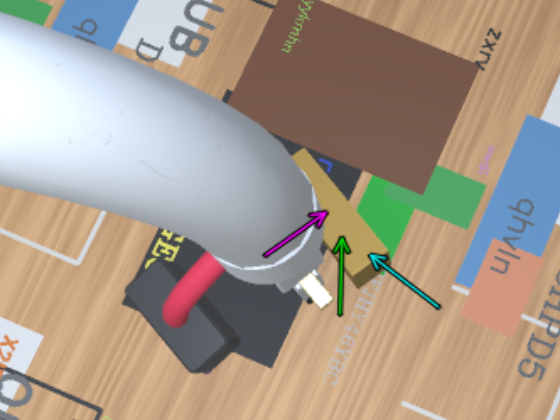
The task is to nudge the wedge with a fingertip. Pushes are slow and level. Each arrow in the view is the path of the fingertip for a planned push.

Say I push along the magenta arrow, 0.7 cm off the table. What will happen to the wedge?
It slides, and turns clockwise by about 25° (seen from above).
